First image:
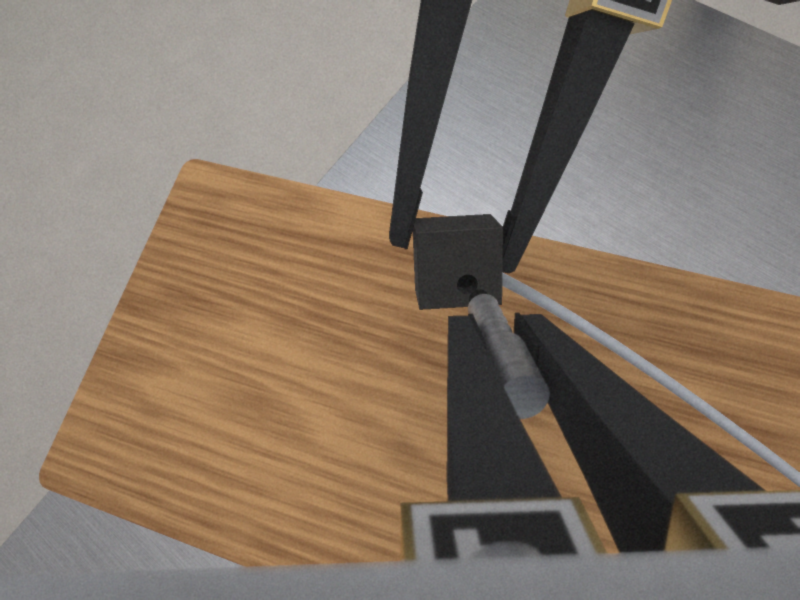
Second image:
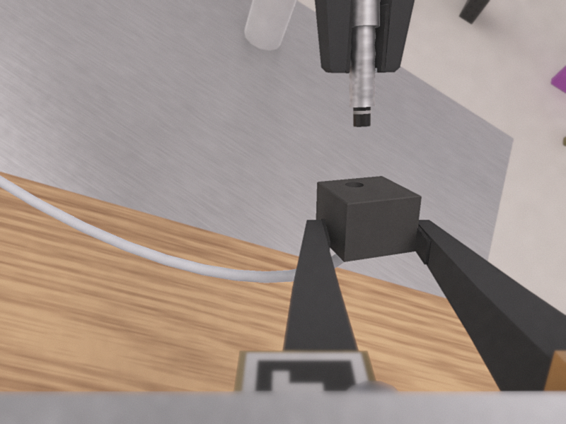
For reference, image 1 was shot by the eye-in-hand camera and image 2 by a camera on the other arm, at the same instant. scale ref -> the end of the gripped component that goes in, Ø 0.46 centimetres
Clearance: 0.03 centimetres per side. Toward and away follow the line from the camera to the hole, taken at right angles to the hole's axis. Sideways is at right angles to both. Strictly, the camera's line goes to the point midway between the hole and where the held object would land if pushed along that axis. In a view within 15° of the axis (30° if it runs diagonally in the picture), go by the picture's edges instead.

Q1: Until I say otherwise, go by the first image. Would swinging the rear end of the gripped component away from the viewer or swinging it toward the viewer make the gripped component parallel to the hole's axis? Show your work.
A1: If it were straight, the gripped component would be seen about 22° from end-on
It's seen about 27° from end-on
Its rear end leans 27 - 22 = 5° away from the viewer, so its tip points toward the viewer
Answer: toward
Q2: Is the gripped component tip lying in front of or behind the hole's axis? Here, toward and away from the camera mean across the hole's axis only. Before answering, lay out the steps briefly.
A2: The first image: tip at (478, 298), hole at (467, 284)
The second image: tip at (361, 126), hole at (354, 184)
Let g be the gap along the axis, d the offset away from the first image's camera, and s the offset to the right in the first image
s ≈ 0.9 mm
In the first image it looks 3.9 mm out along the axis: 0.35 g + 0.94 d - 0.01 s = 3.9
In the second image it looks 15.3 mm out along the axis: 0.96 g + 0.18 d - 0.22 s = 15.3
Solving: g = 16.5 mm, d = -2.0 mm
Answer: in front
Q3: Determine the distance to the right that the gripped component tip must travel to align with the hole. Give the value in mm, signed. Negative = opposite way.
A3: -0.9
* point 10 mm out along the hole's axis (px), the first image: (473, 297)
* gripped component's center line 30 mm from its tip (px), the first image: (510, 369)
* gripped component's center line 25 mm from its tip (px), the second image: (362, 22)
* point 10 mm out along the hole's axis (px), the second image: (356, 149)
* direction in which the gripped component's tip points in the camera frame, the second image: [0.05, 0.96, 0.27]
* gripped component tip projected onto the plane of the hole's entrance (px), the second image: (358, 186)
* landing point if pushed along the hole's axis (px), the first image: (467, 276)
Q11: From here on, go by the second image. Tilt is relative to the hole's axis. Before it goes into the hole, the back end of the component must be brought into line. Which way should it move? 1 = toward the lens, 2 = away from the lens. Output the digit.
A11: 1
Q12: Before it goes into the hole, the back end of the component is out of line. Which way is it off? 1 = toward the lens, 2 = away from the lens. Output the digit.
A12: 2
